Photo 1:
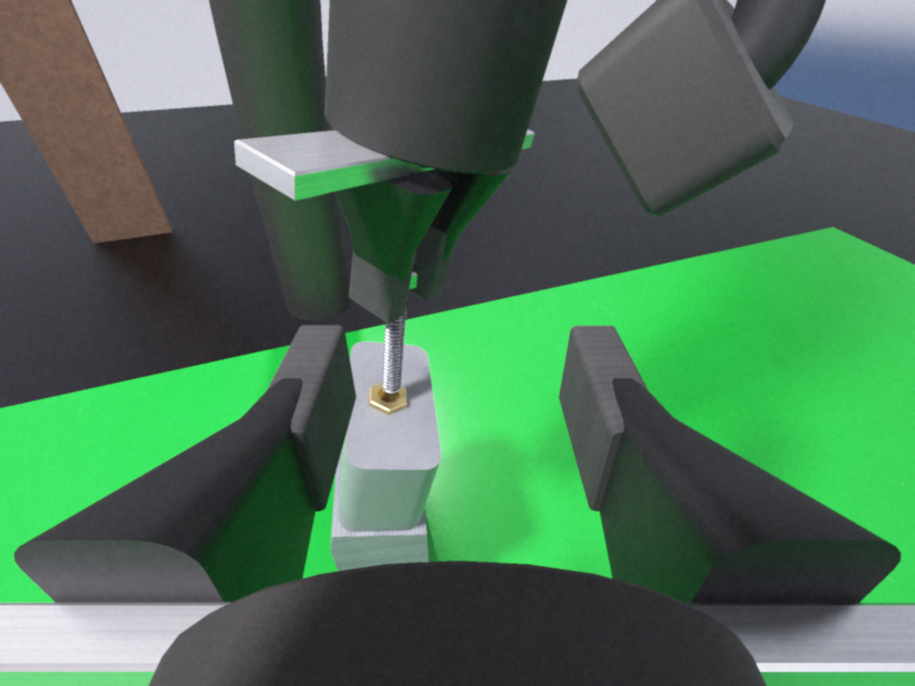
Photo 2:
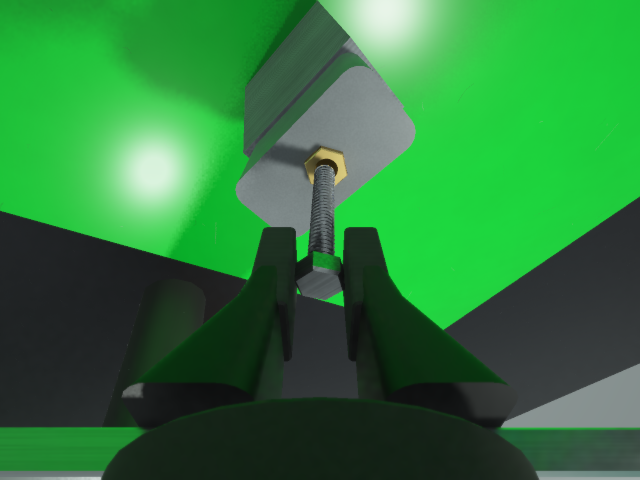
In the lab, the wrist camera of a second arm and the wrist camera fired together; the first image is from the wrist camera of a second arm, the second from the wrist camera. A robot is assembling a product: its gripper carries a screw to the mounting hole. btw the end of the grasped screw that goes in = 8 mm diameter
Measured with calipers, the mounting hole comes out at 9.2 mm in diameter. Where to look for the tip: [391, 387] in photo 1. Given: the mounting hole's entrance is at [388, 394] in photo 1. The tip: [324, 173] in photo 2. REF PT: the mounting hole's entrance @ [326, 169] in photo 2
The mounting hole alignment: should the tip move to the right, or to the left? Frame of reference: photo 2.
Right
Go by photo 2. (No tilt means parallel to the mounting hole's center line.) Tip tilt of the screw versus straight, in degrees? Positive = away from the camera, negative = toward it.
-8.3°
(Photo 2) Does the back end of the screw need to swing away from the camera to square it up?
No
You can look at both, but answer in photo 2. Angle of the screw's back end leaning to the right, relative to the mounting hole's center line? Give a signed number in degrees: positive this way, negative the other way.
-2.3
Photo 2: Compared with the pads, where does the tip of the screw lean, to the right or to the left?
Right
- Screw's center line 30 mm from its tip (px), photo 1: [395, 327]
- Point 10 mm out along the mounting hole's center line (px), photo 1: [391, 378]
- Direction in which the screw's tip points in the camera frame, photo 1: [-0.13, 0.84, 0.53]
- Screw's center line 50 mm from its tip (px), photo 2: [320, 271]
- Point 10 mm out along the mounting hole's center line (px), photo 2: [326, 180]
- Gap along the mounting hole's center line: 3.9 mm
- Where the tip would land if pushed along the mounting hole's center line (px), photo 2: [324, 169]
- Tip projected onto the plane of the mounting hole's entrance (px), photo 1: [390, 394]
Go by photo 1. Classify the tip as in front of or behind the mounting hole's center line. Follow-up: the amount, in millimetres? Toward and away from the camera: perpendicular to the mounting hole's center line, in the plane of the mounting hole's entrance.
Behind, 0.5 mm
